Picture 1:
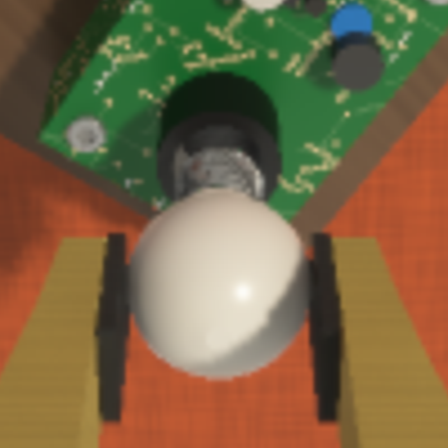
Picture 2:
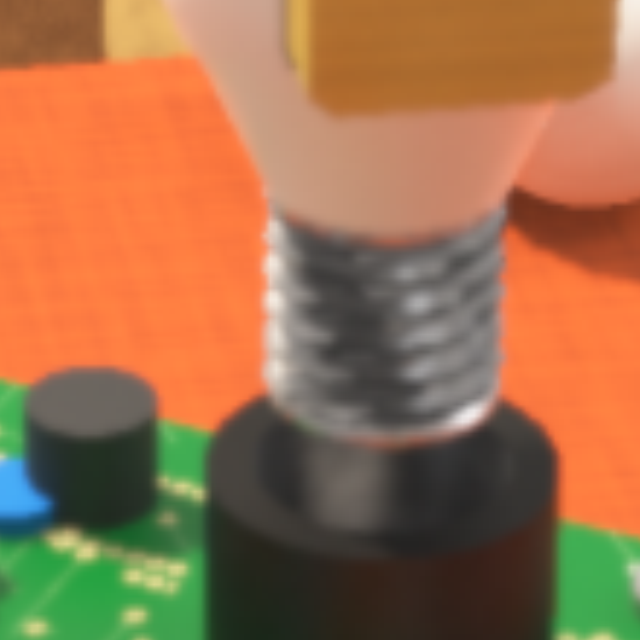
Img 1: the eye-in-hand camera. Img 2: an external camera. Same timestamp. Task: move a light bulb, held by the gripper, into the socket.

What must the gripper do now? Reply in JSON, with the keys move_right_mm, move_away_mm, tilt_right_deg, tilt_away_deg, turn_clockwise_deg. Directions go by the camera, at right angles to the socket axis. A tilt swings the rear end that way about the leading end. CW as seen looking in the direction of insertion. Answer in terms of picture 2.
{"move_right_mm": 0.0, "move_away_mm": 0.0, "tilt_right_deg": 0, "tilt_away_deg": 0, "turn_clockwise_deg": 0}
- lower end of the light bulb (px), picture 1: (219, 182)
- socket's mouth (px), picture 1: (219, 167)
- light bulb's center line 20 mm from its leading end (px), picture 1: (219, 259)
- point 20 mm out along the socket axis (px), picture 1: (219, 242)
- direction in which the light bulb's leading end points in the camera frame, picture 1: [0.00, -0.53, 0.85]
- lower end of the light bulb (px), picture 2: (383, 389)
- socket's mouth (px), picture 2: (382, 461)
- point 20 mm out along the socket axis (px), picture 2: (387, 104)
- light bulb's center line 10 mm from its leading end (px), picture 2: (385, 211)
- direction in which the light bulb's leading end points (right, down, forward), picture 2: [0.01, 0.90, 0.43]
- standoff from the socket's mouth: 4 mm
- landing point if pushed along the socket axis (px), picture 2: (382, 461)
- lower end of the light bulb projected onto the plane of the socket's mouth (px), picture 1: (219, 167)
